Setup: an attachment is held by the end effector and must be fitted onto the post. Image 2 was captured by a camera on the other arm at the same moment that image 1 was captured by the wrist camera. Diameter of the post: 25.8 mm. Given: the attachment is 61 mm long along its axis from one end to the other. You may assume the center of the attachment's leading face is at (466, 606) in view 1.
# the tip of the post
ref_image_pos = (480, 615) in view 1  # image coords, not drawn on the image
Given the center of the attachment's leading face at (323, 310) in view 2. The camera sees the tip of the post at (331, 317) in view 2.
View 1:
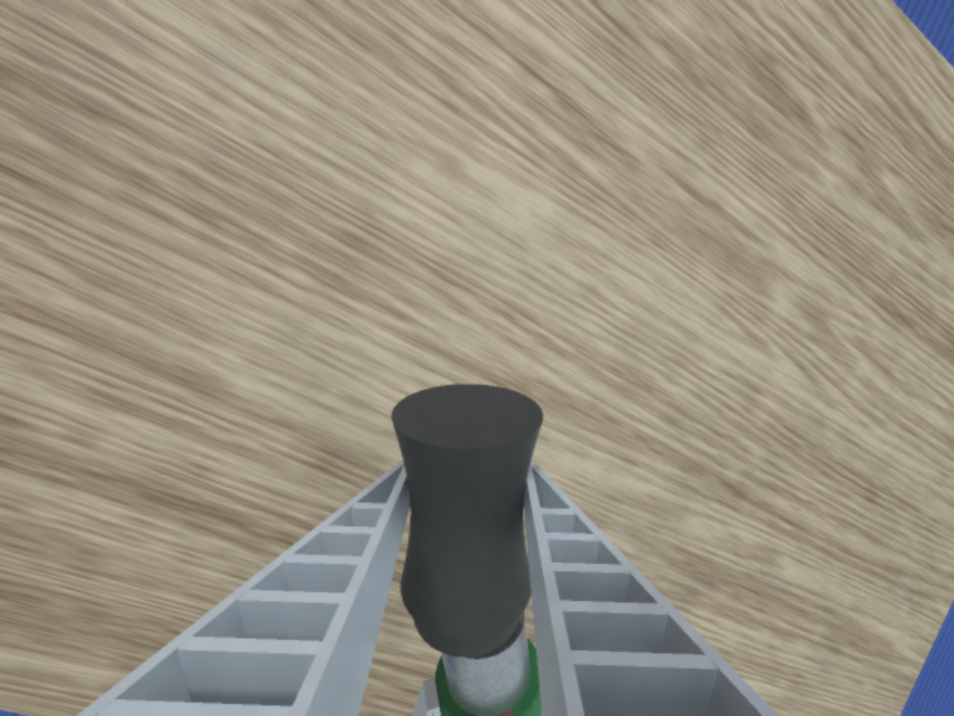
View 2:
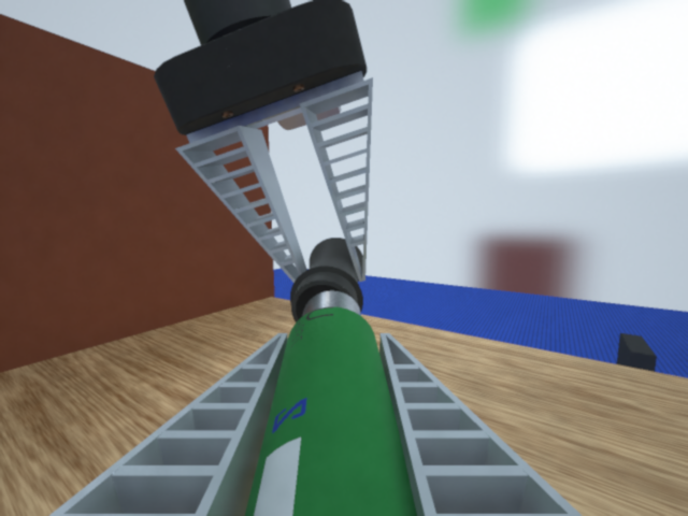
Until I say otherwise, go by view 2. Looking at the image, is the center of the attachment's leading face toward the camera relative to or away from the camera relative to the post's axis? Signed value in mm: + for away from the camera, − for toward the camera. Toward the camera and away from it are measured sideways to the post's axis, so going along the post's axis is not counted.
0

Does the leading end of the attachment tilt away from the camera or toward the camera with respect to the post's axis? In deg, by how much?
2° away

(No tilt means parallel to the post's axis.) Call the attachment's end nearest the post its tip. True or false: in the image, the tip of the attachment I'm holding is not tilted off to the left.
False

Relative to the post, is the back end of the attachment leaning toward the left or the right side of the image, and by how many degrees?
Toward the right side, 7 degrees

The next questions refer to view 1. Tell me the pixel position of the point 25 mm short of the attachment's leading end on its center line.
(466, 534)

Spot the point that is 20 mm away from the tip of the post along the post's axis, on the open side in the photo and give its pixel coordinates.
(473, 561)

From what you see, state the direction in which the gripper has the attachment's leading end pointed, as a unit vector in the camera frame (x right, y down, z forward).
[-0.02, 0.95, 0.30]

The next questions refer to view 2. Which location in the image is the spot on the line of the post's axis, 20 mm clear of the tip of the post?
(331, 298)

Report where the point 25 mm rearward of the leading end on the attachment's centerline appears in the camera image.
(330, 287)

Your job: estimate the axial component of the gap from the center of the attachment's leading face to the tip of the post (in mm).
6

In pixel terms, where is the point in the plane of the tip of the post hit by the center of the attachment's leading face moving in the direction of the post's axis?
(323, 316)

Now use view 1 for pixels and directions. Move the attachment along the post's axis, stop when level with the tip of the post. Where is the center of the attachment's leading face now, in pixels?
(468, 621)

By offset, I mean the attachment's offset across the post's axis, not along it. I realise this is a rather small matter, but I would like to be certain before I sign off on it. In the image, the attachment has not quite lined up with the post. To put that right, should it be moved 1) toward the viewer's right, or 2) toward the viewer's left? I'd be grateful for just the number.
1

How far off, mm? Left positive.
4 mm

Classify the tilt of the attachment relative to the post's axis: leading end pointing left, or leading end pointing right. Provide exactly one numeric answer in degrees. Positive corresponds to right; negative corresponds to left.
-7

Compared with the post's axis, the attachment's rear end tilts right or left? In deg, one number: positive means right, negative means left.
7
